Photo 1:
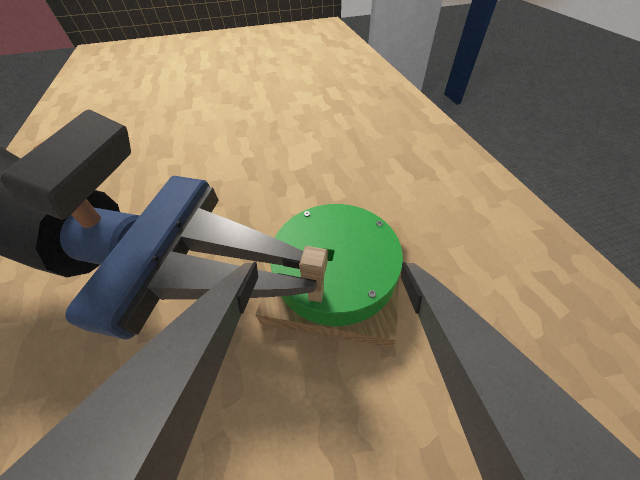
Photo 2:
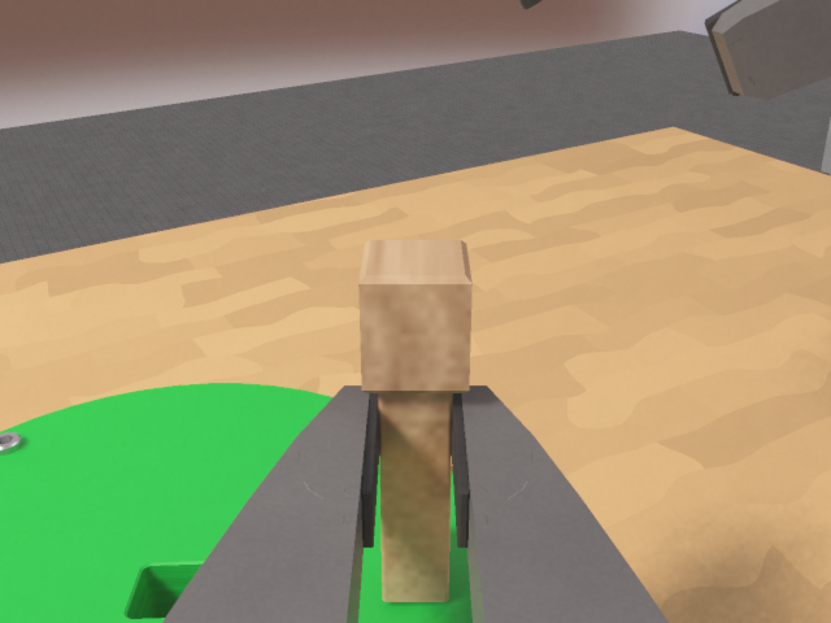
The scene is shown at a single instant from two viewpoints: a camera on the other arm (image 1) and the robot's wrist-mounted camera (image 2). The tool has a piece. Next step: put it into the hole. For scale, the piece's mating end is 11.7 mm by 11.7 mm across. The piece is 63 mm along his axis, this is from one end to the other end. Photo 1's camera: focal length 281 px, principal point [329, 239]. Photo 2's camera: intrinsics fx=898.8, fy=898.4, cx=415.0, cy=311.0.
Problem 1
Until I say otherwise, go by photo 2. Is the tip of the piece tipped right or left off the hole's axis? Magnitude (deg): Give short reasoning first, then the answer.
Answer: Tip at [415, 580]
50 mm back along its center line: [415, 335]
If it were straight, that would be at [406, 339]
The difference has a component of 10.8 px right
At about 6.28 px/mm, that's 10.8 / 6.28 = 1.7 mm
Its tail end leans asin(1.7 / 50) = 2° that way, so its tip points left
Answer: 2° left
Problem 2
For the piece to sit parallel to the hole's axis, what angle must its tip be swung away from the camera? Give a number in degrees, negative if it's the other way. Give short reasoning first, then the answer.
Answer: If it were straight, the piece would be seen about 46° from end-on
It's seen about 48° from end-on
Its tail end leans 48 - 46 = 2° farther from the camera, so its tip points closer to the camera
Answer: 2
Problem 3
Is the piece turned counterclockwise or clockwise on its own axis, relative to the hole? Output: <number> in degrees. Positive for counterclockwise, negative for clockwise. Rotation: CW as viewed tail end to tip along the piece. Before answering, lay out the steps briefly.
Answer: Across its tip, its midline runs from [385, 580] to [445, 580]
Matched to the hole, that would run from [385, 581] to [444, 580]
So it's rolled about 1° clockwise
Answer: -1
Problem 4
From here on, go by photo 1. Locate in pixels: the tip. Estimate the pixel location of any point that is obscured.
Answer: [316, 295]
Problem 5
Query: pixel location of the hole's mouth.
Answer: [326, 254]
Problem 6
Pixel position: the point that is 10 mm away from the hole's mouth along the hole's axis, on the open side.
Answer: [326, 248]
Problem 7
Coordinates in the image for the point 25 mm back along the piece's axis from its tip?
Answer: [315, 282]
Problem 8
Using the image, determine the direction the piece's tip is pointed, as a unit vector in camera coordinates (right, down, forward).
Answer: [-0.01, 0.59, 0.81]
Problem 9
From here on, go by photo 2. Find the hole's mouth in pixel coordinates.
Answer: [170, 588]
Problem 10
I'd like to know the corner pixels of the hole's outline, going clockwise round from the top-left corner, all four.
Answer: [143, 564], [214, 562], [200, 614], [124, 617]
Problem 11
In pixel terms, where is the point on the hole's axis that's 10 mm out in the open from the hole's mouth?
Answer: [162, 546]
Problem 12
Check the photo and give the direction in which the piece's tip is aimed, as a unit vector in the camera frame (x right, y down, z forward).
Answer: [0.00, 0.90, 0.43]
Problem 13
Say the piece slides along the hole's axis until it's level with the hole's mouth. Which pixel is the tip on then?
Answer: [415, 582]
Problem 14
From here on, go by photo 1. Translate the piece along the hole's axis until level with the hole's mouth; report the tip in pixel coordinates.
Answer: [316, 295]
